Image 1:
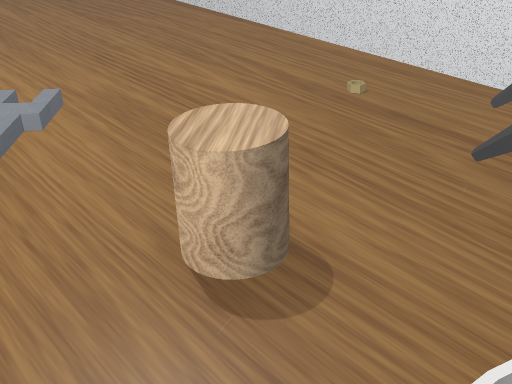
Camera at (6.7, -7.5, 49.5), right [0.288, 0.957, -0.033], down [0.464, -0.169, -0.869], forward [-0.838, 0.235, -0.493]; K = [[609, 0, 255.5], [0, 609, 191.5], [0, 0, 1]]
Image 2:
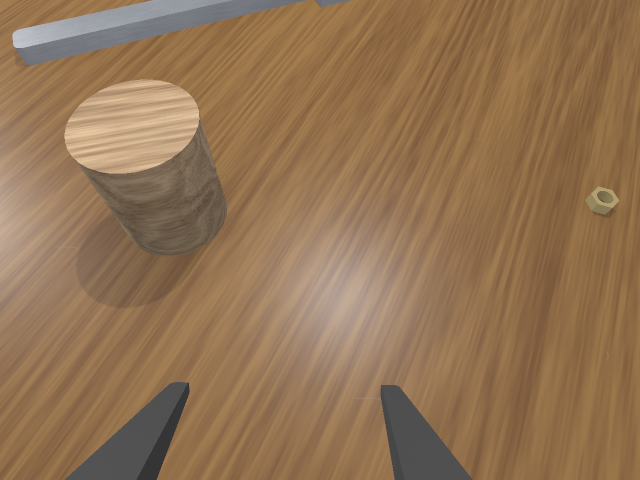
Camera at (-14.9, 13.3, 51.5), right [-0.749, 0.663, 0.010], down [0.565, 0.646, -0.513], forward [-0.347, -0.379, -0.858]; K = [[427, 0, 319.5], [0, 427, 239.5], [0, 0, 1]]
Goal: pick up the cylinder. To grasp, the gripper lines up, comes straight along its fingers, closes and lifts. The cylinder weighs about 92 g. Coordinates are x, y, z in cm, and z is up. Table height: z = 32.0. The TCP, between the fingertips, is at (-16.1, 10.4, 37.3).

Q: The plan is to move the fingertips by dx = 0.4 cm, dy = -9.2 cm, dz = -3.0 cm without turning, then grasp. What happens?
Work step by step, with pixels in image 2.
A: Open fingertips: (88, 251) and (221, 253)
Their height above the table: 2.4 cm
Way in: clear.
Between the pads: nothing. They close 1.2 cm short of it.
Answer: The fingers miss it, and close on air.
